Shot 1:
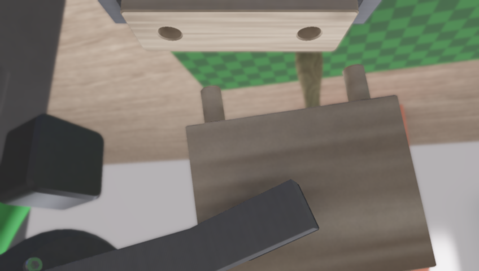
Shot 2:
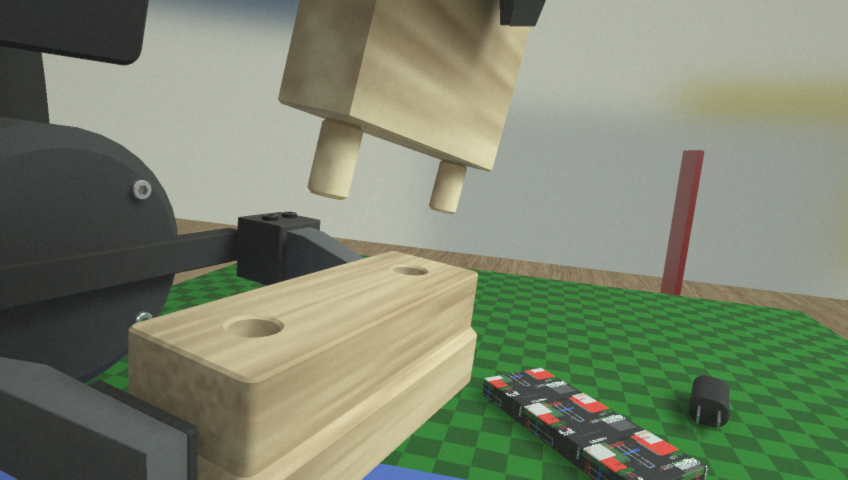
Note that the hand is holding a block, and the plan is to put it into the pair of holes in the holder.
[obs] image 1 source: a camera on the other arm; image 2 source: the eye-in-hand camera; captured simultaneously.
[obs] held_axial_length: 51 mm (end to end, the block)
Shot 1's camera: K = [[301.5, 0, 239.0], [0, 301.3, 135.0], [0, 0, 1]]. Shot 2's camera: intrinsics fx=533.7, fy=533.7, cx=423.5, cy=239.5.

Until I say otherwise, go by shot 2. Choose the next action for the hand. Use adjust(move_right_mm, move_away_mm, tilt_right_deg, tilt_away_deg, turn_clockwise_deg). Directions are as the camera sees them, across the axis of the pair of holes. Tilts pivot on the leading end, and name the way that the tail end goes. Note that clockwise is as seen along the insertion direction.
adjust(-6.3, -9.4, -8, -5, 1)
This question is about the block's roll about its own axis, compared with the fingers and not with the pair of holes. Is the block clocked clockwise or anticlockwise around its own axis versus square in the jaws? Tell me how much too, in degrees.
clockwise, 25 degrees
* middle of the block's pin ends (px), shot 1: (281, 77)
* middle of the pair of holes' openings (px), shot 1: (239, 33)
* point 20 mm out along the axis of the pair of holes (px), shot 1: (239, 102)
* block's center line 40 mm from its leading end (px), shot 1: (308, 229)
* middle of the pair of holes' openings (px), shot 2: (347, 291)
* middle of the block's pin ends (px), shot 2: (395, 205)
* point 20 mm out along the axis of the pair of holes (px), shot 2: (359, 163)
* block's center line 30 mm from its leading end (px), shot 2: (439, 27)
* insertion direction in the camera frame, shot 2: [-0.12, 0.97, 0.21]
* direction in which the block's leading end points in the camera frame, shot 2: [-0.25, 0.96, 0.11]
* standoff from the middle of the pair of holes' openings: 12.9 mm
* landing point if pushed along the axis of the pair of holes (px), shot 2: (387, 278)
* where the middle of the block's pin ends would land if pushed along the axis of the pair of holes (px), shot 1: (280, 34)
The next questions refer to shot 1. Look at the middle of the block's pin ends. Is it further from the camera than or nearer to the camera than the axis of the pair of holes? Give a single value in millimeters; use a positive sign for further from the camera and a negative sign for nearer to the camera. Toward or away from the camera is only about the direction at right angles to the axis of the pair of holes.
1.0
